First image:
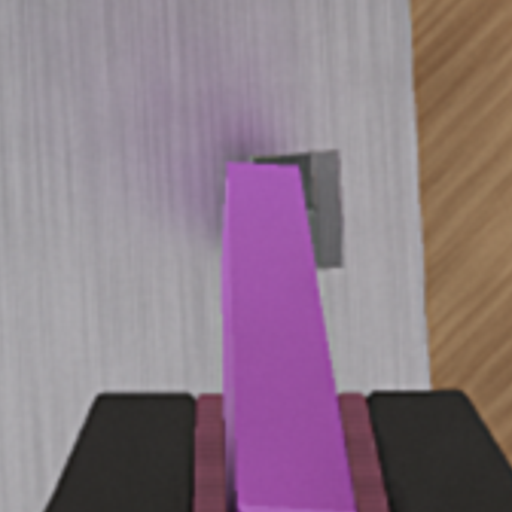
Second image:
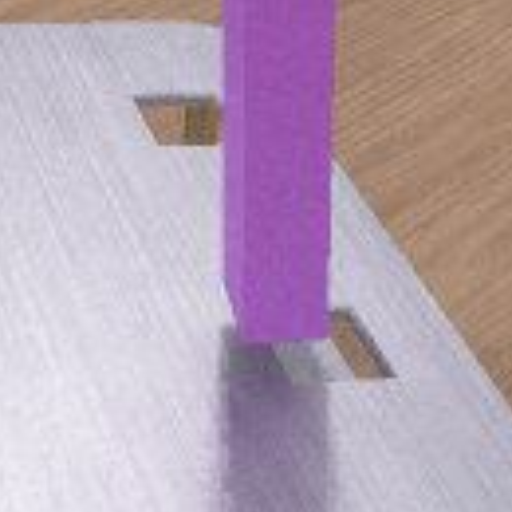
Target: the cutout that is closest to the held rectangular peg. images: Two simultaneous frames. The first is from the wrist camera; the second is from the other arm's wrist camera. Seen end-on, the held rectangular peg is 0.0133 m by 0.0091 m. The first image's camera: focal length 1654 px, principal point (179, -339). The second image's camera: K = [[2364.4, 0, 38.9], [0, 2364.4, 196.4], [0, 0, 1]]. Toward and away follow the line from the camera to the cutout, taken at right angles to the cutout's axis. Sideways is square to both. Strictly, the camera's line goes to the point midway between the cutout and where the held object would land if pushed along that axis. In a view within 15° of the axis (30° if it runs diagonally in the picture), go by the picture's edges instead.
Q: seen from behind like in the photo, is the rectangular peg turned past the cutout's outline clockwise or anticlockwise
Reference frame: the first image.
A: clockwise
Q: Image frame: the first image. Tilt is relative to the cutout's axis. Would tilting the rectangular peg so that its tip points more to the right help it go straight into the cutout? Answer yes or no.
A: no
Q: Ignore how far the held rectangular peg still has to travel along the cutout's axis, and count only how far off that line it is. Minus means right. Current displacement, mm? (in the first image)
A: 4.7 mm
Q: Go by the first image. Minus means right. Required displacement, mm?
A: -4.7 mm
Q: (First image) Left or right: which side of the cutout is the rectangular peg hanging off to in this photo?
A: left
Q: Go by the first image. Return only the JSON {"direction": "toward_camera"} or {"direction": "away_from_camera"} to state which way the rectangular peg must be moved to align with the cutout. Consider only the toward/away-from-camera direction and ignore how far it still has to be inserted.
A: {"direction": "away_from_camera"}
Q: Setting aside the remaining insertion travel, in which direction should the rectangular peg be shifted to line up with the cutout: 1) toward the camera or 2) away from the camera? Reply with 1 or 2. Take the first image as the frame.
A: 2
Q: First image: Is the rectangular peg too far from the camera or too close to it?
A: Too close to the camera, by 3.2 mm.
